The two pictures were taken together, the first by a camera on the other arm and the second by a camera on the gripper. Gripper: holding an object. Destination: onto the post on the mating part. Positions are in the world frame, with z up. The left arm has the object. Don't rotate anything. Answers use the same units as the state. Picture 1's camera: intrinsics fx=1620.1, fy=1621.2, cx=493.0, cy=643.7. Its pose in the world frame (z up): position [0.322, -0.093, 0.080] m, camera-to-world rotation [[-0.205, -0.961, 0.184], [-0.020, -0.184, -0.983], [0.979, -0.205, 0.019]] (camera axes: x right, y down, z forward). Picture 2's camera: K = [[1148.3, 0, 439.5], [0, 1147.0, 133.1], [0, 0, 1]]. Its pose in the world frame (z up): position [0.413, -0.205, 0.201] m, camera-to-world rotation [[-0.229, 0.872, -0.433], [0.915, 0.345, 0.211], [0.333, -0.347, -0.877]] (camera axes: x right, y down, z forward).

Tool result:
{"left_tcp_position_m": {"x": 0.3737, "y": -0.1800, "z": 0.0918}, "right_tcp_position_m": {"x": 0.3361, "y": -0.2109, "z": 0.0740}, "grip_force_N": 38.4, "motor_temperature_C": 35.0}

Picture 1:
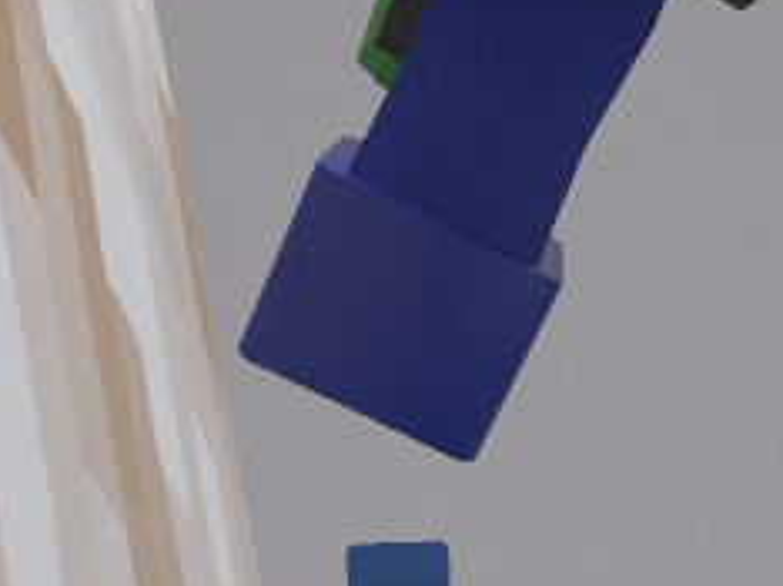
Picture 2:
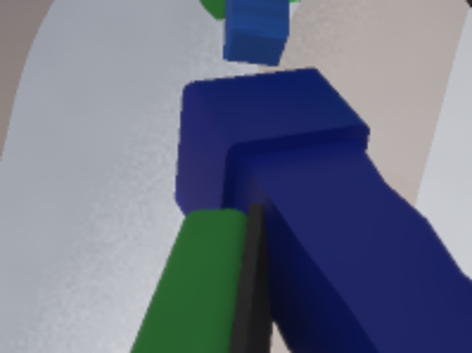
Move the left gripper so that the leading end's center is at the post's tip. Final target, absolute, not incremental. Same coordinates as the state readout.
{"x": 0.3629, "y": -0.1823, "z": 0.0915}
